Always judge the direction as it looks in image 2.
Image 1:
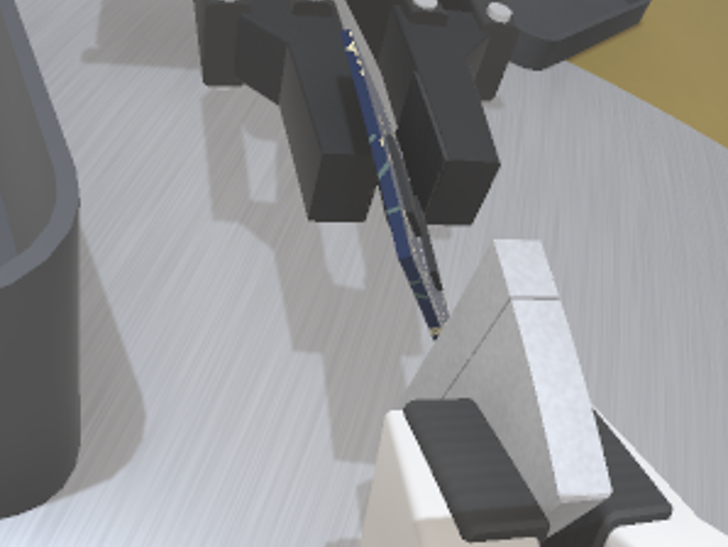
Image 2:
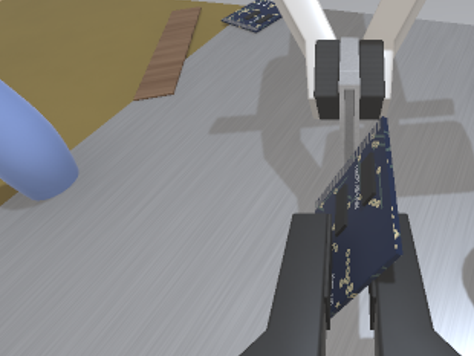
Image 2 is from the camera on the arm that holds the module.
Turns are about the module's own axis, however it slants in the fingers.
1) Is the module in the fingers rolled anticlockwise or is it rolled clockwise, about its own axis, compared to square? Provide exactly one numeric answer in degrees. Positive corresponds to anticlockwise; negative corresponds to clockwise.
-29
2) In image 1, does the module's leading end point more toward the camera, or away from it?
toward
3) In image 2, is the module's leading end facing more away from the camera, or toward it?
away
